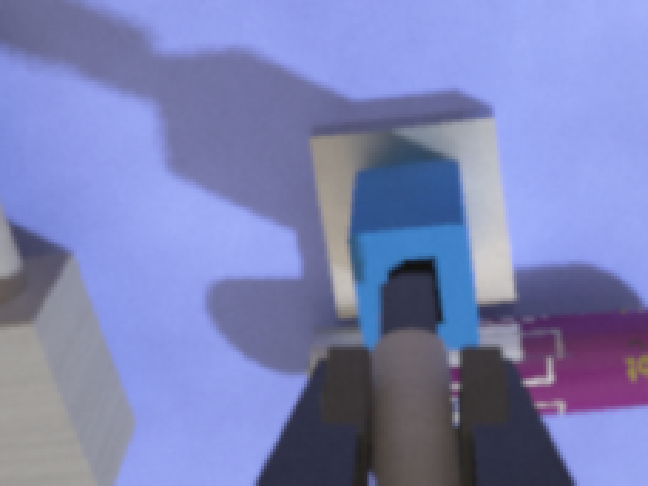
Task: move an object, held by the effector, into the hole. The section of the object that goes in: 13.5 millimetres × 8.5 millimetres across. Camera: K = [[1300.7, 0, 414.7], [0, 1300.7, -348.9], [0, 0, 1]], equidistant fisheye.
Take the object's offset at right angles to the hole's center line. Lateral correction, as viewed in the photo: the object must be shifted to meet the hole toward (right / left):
Right
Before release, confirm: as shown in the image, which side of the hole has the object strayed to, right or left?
Left
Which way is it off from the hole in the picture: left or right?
Left
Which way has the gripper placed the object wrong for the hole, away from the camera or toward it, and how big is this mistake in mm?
Toward the camera, 3 mm.
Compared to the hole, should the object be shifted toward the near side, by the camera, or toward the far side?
Toward the far side, 3 mm.
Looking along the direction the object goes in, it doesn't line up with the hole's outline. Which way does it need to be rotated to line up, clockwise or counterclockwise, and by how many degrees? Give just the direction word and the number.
counterclockwise 7
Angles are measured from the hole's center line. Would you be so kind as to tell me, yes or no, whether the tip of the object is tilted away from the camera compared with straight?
No
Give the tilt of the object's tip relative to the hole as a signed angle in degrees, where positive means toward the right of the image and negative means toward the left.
-2°
